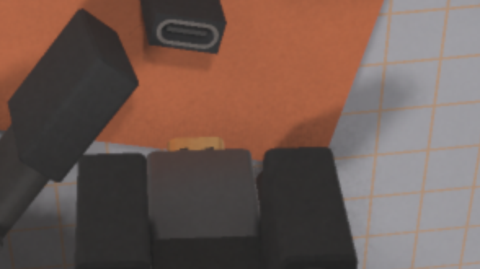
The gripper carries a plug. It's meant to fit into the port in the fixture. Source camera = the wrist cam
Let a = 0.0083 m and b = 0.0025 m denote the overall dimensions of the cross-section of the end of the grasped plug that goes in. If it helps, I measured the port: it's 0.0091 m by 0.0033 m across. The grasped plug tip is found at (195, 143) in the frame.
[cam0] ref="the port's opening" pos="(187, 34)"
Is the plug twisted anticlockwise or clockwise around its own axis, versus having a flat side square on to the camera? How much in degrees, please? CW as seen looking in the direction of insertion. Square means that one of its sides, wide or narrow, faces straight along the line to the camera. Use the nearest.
5° clockwise

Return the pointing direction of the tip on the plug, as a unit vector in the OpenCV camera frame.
[-0.02, -0.65, 0.76]

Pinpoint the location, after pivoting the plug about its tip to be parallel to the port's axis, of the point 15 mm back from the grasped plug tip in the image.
(209, 206)

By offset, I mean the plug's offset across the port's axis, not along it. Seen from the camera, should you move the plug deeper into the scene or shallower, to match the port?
Shallower

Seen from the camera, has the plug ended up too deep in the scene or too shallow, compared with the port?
Too deep

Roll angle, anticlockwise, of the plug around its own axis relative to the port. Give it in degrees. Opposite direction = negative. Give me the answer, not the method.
14

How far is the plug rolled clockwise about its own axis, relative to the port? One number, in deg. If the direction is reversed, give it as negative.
-14

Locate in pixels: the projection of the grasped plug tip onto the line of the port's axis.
(212, 135)

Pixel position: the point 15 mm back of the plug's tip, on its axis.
(201, 206)

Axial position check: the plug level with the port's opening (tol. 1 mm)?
No

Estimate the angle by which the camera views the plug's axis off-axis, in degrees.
36

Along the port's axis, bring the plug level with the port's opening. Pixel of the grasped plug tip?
(172, 41)

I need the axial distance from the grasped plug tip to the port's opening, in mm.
28.9

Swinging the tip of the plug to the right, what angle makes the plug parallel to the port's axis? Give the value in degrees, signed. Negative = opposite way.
-4

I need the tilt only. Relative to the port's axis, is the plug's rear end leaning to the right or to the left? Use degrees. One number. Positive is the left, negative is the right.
4
